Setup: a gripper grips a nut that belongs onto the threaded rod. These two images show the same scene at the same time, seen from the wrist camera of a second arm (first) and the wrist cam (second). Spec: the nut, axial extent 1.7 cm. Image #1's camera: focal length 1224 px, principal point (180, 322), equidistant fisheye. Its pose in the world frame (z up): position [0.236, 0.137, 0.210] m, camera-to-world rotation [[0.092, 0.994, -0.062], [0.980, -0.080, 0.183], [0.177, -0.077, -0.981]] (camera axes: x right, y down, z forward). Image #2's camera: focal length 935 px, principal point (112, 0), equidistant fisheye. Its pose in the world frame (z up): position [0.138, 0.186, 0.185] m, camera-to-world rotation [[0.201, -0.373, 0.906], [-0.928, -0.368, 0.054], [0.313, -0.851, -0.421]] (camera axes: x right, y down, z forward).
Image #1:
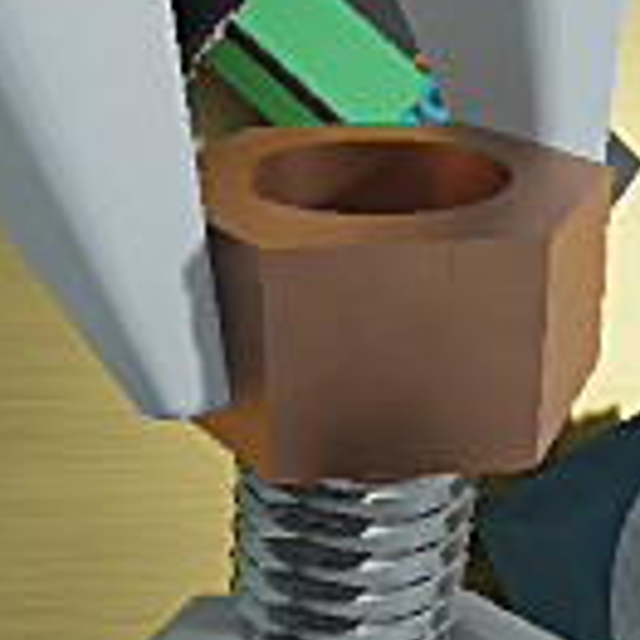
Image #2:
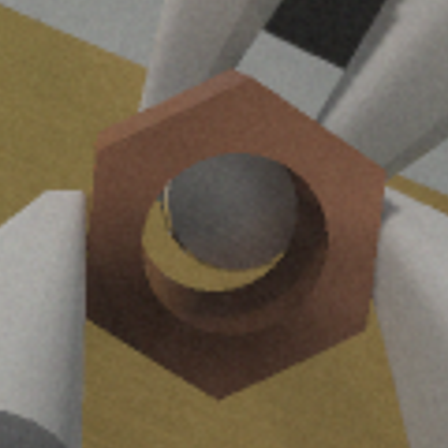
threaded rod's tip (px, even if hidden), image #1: (361, 411)
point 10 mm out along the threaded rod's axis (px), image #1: (370, 294)
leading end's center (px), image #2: (217, 213)
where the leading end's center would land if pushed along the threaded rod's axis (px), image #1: (375, 394)
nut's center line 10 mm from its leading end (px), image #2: (227, 231)
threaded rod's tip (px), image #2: (238, 200)
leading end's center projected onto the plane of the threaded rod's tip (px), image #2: (216, 212)

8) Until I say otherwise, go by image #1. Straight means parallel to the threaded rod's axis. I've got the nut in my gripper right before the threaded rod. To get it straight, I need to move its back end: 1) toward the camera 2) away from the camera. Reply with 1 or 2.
1
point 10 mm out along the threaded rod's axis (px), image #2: (248, 210)
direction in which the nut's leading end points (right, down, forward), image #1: [0.06, 0.92, 0.39]

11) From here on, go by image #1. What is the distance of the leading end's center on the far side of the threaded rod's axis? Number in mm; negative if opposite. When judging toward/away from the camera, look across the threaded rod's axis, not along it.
3

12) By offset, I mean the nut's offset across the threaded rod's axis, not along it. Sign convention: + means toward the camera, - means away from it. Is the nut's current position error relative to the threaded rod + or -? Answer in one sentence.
The error is -.
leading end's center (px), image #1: (376, 378)
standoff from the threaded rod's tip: 1 mm
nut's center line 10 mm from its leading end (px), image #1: (377, 260)

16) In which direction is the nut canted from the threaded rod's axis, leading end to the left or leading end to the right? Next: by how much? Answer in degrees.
4° right

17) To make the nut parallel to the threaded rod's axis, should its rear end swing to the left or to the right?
right

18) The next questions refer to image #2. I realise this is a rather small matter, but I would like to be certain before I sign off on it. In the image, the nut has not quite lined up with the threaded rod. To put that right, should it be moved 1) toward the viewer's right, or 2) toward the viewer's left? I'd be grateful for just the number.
1

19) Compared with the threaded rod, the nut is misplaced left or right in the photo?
Left

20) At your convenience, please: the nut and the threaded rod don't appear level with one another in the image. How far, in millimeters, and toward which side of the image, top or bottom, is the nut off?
Toward the bottom, 1 mm

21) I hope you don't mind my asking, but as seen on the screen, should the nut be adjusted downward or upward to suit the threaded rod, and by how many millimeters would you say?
Upward, 1 mm
